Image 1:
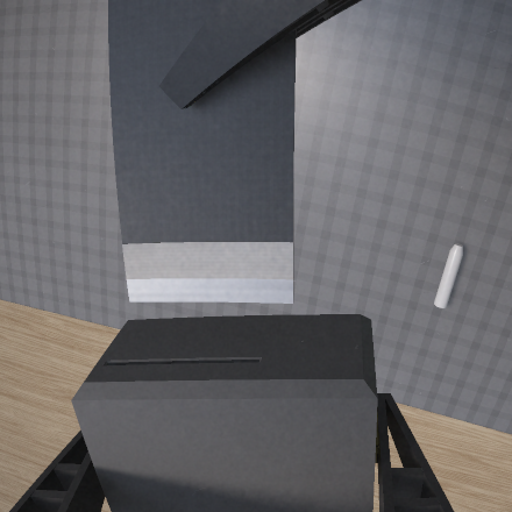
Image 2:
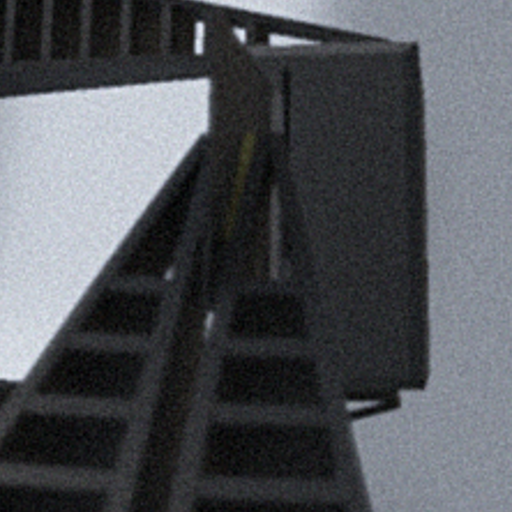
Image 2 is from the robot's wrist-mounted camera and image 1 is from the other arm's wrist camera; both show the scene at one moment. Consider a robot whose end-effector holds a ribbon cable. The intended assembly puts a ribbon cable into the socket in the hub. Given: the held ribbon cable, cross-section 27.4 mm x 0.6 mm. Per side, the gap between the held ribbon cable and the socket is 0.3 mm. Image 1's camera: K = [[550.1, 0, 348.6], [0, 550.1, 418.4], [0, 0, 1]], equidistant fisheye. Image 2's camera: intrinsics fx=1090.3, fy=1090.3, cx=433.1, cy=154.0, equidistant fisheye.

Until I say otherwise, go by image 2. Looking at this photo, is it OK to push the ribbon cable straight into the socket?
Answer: No. Swing the ribbon cable's rear end 2 deg to the left and 2 deg toward the top of the picture, pivoting on its tip. Shift the ribbon cable 0.5 mm to the left and 6.6 mm toward the top of the picture. Then push it straight in.

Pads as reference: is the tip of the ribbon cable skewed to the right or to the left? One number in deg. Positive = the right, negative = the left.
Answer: -2
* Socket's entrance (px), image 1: (179, 361)
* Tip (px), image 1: (208, 301)
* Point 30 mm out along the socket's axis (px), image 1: (152, 188)
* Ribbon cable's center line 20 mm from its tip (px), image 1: (201, 177)
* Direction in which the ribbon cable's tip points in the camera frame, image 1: [-0.04, 0.83, 0.56]
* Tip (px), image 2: (278, 198)
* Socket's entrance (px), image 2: (287, 161)
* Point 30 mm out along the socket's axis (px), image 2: (250, 126)
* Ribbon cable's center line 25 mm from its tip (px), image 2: (252, 183)
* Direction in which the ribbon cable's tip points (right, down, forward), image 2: [-0.02, 0.11, 0.99]
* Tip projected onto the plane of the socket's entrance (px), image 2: (289, 206)
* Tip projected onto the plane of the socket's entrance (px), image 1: (216, 359)
